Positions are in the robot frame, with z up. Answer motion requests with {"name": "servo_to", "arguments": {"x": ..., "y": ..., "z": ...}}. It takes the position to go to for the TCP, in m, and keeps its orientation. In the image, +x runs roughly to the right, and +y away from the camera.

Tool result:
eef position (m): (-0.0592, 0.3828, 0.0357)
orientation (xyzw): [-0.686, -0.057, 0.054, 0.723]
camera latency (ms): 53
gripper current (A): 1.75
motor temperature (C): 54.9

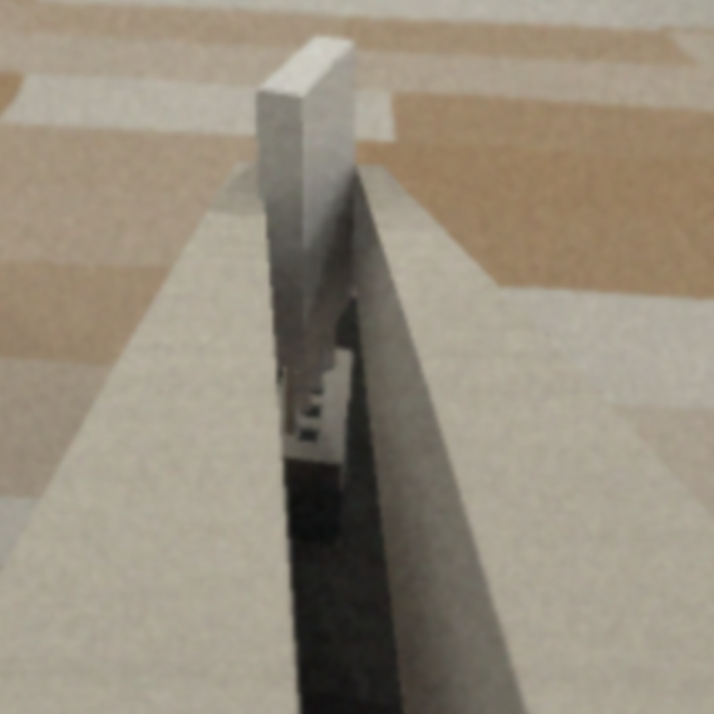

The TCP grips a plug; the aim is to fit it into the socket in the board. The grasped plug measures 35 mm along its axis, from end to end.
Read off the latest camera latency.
53 ms

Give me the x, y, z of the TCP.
(-0.0592, 0.3828, 0.0357)

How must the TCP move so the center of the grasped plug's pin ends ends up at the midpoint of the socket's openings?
{"name": "servo_to", "arguments": {"x": -0.0592, "y": 0.3858, "z": 0.0334}}
